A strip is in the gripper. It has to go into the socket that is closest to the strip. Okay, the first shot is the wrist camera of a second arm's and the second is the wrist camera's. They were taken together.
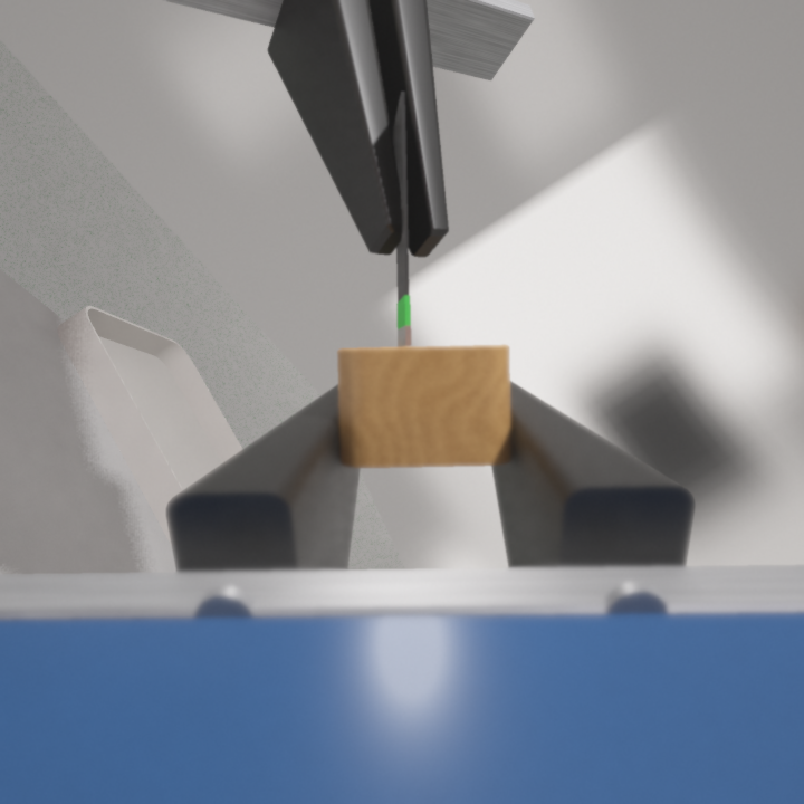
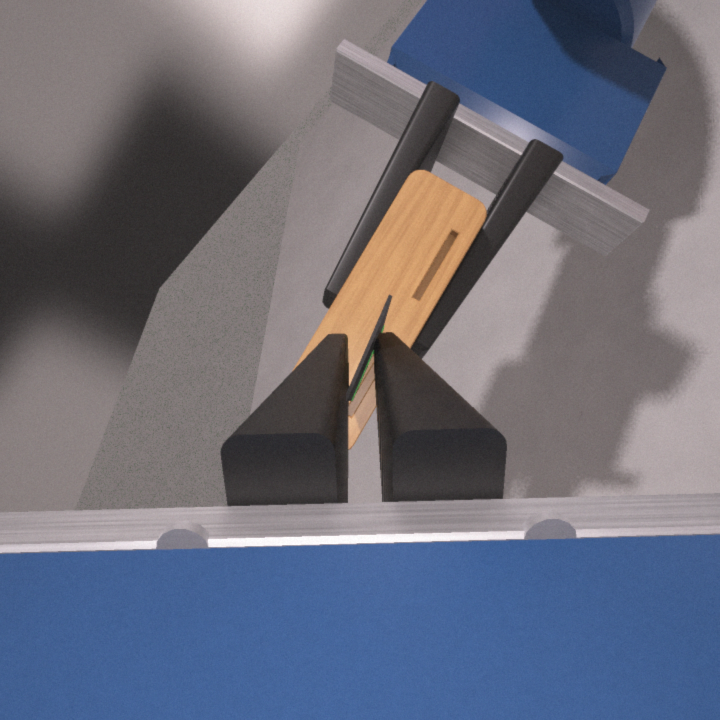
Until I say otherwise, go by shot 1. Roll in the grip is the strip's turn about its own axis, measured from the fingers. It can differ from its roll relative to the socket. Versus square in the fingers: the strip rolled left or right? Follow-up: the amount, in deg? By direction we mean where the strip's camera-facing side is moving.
25° left
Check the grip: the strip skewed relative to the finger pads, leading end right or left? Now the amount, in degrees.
0°
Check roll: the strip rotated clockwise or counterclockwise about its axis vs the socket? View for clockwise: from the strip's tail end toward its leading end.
counterclockwise
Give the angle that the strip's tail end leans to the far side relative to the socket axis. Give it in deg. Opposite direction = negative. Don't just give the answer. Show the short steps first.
Leading end at [404, 346]
30 mm back along its center line: [400, 204]
If it were straight, that would be at [400, 204]
The difference has a component of 0.0 px to the near side
At about 1.12 px/mm, that's 0.0 / 1.12 = 0.0 mm
Its tail end leans asin(0.0 / 30) = 0° that way
=> 0
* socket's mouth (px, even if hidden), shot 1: [393, 350]
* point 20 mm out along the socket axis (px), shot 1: [391, 258]
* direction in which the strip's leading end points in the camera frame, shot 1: [0.02, 1.00, 0.07]
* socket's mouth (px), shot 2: [368, 380]
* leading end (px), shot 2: [366, 364]
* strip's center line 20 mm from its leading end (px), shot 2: [366, 359]
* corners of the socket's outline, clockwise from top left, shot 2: [385, 343], [392, 347], [351, 417], [344, 413]
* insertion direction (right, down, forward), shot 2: [0.00, 0.07, 1.00]
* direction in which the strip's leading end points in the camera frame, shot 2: [0.00, 0.07, 1.00]
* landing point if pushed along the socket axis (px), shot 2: [366, 365]
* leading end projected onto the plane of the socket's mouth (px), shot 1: [404, 350]
